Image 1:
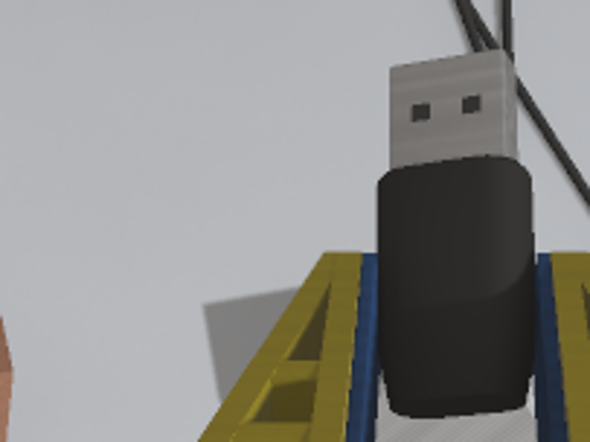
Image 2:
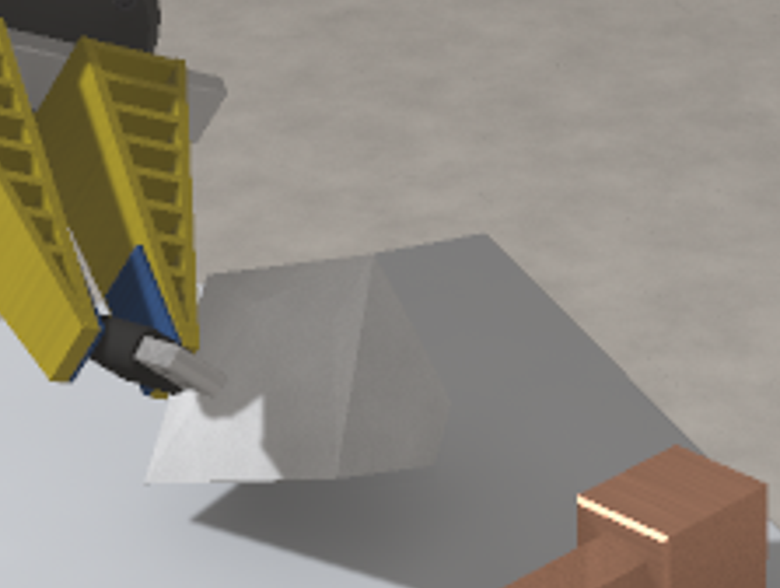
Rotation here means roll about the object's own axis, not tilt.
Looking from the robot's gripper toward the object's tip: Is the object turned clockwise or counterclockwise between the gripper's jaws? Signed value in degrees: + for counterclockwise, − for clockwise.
19
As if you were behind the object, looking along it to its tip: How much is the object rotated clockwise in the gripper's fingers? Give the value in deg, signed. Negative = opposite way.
-19
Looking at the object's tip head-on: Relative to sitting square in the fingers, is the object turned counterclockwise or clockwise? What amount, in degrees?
clockwise, 19 deg
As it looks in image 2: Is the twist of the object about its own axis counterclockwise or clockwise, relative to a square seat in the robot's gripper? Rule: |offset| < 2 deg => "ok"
clockwise
